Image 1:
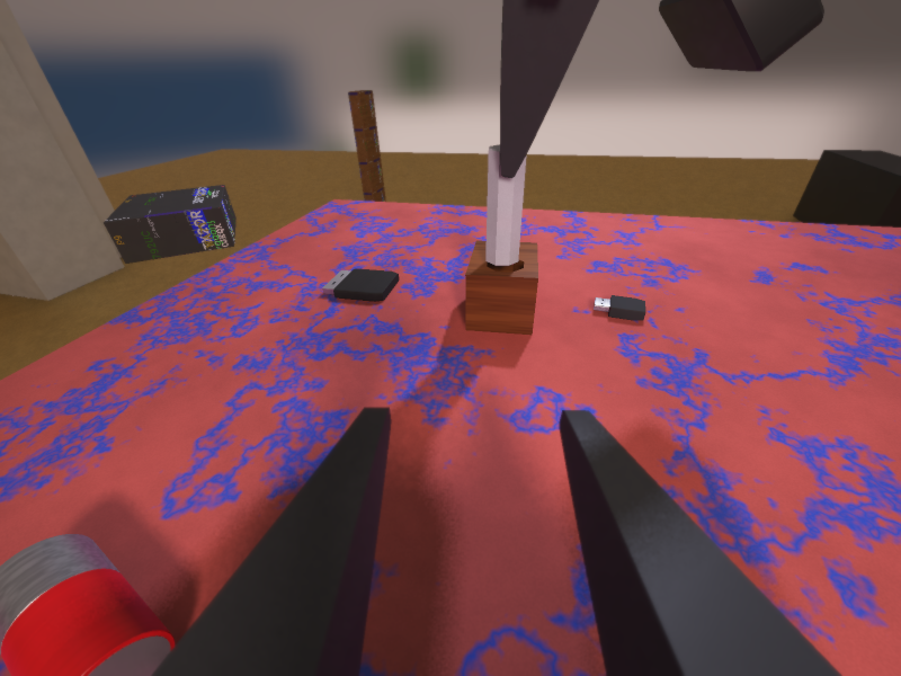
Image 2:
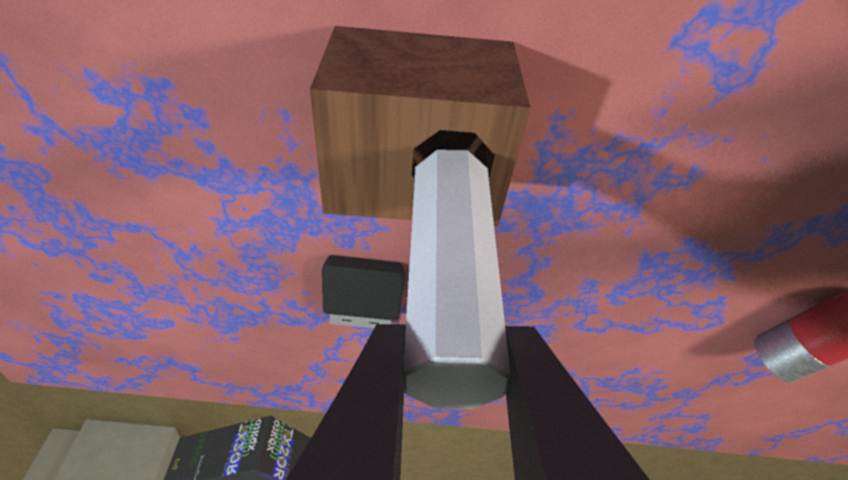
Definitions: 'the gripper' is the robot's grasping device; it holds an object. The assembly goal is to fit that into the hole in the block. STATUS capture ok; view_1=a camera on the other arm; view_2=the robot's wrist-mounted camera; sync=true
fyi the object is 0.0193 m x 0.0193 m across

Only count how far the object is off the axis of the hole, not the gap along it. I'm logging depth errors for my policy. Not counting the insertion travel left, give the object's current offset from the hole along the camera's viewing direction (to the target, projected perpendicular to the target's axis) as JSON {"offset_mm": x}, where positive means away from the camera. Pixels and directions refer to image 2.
{"offset_mm": 2.2}
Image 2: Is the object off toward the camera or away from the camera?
away from the camera
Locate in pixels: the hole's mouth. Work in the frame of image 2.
(452, 165)
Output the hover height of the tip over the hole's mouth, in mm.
2.8 mm
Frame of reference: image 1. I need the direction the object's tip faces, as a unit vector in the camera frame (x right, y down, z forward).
[0.03, 0.82, 0.57]
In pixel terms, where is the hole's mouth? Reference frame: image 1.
(505, 264)
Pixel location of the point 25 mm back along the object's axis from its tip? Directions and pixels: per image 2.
(452, 243)
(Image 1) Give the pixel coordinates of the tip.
(501, 259)
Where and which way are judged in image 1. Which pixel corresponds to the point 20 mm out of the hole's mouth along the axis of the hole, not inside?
(507, 231)
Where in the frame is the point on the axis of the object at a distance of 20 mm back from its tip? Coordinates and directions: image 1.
(503, 226)
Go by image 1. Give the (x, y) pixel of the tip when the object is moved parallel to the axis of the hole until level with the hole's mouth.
(501, 263)
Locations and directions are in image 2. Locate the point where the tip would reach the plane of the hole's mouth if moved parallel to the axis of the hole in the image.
(450, 171)
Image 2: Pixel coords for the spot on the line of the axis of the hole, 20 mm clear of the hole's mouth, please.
(453, 214)
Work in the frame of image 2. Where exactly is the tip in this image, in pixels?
(450, 178)
